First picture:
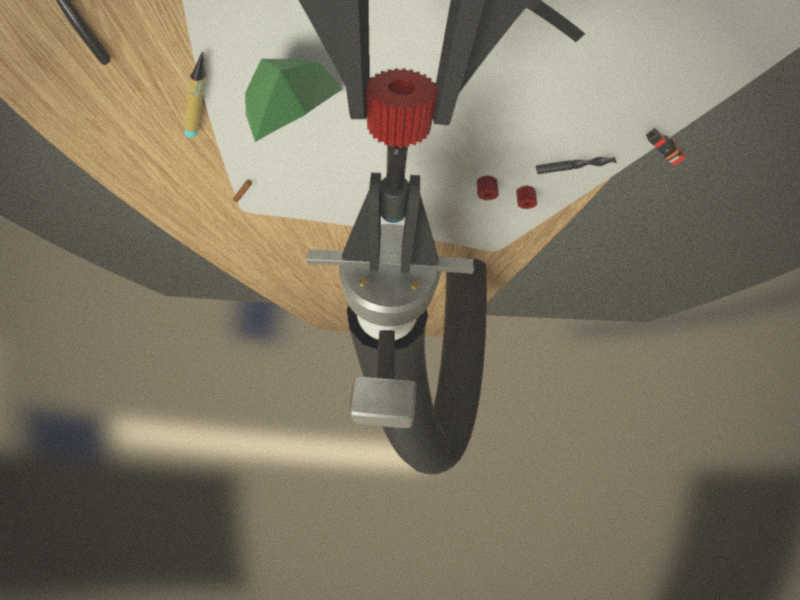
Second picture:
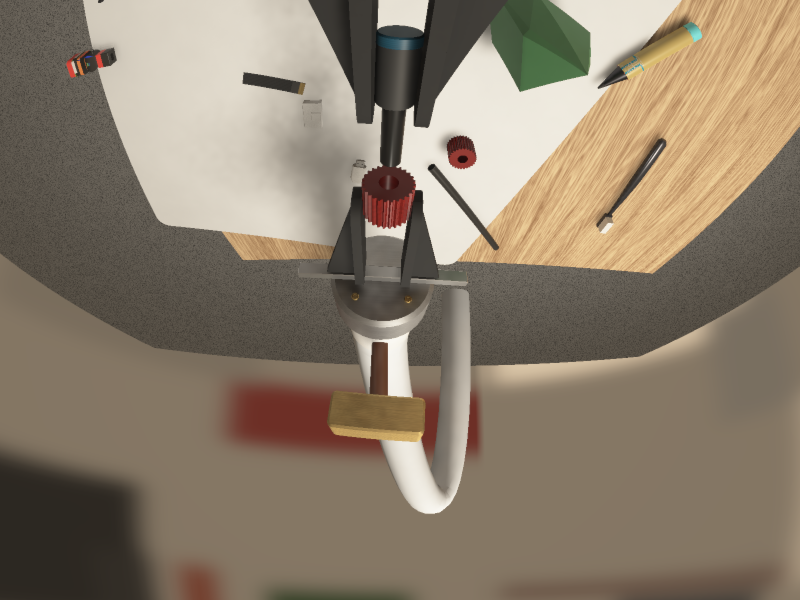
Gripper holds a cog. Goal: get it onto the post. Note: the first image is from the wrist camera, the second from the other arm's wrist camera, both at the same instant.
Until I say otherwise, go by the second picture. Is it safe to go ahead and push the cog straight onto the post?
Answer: Yes. It's lined up and straight, so push it straight on.
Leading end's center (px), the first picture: [399, 124]
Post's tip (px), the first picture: [397, 144]
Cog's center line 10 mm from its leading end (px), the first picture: [400, 105]
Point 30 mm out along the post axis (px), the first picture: [401, 87]
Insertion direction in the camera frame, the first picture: [-0.05, 0.24, 0.97]
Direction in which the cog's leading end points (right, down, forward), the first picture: [-0.05, 0.23, 0.97]
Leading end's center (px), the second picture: [388, 182]
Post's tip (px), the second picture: [390, 162]
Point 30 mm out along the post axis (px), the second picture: [387, 208]
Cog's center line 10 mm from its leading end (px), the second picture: [387, 197]
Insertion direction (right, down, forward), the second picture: [0.07, -0.40, -0.91]
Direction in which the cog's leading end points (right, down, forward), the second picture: [0.07, -0.41, -0.91]
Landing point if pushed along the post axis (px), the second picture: [390, 162]
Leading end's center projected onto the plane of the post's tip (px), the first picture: [397, 144]
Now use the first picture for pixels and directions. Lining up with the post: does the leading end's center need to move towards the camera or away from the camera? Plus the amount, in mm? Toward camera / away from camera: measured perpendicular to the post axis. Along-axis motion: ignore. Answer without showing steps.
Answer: 0 mm
